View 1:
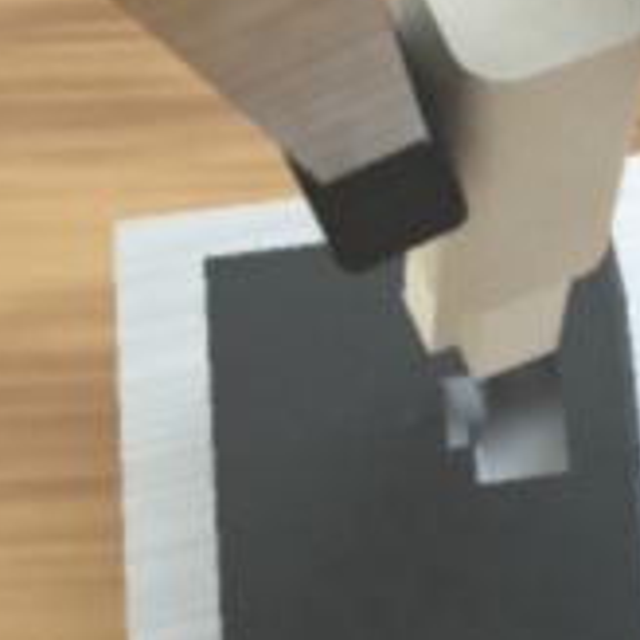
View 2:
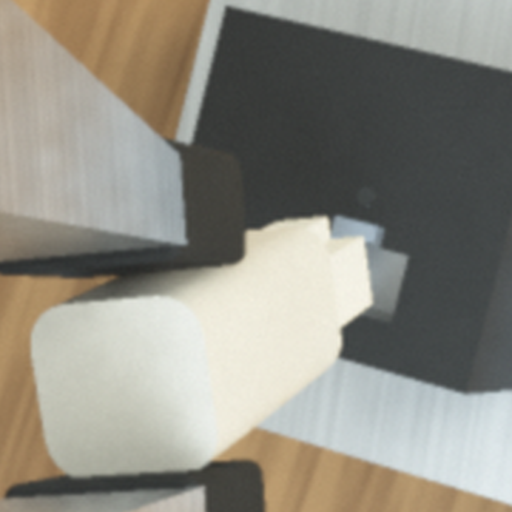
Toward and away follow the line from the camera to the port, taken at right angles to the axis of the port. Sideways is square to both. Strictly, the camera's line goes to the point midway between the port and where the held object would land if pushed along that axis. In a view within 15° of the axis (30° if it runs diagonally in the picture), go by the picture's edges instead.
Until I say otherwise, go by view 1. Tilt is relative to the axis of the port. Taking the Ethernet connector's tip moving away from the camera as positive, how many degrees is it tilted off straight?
-3°
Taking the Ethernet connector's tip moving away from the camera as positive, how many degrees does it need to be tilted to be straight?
3°
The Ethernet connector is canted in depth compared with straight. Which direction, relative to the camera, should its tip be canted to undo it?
Away from the camera
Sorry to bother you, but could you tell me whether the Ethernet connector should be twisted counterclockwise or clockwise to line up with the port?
Clockwise
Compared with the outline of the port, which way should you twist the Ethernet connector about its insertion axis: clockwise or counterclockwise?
Twist it clockwise.
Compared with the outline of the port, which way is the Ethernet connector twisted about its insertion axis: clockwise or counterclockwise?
It's twisted counterclockwise.
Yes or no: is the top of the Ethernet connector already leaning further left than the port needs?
no
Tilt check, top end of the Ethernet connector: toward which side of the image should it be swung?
Left
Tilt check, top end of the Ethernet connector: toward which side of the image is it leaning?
Right
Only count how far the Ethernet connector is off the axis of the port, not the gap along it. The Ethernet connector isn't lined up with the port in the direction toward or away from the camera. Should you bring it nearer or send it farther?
Nearer
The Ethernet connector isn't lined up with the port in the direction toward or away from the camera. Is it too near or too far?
Too far
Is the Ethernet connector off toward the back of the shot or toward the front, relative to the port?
Toward the back
